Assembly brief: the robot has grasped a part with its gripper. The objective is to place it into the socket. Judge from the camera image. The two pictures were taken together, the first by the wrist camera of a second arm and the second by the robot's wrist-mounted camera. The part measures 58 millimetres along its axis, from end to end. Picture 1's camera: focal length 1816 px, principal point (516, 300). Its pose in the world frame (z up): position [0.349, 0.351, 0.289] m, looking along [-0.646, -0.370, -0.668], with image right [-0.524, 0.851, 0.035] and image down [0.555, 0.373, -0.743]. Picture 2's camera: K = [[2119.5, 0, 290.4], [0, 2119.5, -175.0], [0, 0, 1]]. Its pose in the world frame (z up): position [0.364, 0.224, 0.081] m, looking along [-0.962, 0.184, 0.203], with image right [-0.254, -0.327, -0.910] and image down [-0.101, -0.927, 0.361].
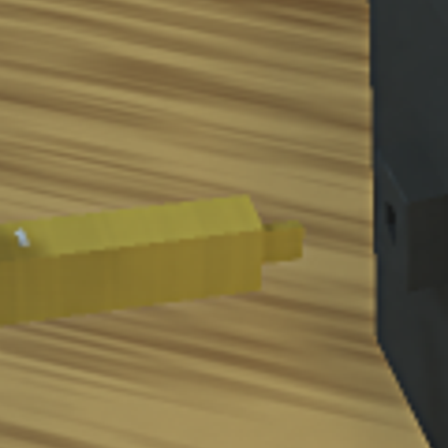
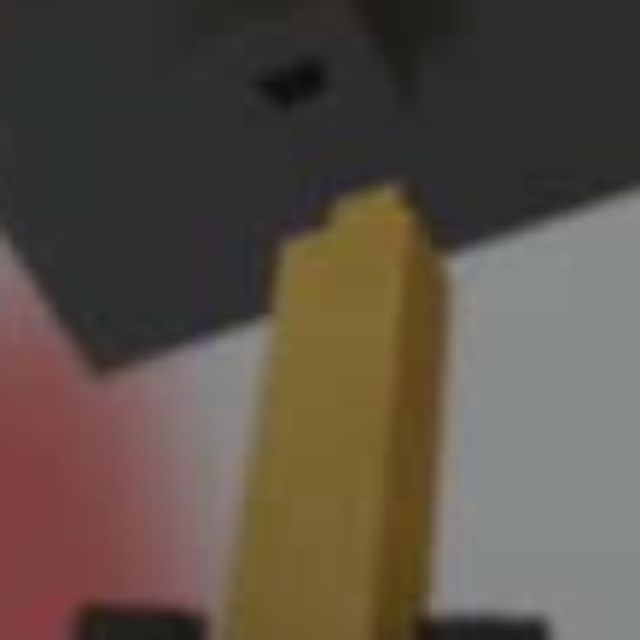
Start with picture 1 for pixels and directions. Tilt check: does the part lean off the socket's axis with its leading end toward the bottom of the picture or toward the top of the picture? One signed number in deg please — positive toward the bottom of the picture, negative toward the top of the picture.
5

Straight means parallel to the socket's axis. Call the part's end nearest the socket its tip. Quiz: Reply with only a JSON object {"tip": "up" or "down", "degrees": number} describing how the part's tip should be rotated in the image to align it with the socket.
{"tip": "up", "degrees": 5}

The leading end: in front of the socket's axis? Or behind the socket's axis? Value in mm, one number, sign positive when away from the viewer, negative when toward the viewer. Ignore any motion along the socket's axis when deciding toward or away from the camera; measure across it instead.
7.6

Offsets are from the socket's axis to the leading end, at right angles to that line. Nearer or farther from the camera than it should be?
farther

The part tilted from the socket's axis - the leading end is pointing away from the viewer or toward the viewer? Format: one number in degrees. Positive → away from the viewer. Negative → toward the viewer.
4

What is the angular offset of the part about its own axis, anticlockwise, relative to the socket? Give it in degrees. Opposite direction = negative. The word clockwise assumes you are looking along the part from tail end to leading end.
1
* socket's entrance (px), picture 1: (390, 220)
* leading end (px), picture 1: (300, 236)
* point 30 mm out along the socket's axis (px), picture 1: (182, 267)
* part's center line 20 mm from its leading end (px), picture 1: (162, 254)
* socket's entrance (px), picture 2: (295, 85)
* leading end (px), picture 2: (375, 205)
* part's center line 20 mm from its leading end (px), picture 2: (353, 385)
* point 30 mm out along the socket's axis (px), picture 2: (291, 320)
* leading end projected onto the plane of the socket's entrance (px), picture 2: (371, 121)
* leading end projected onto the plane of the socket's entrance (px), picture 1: (377, 219)
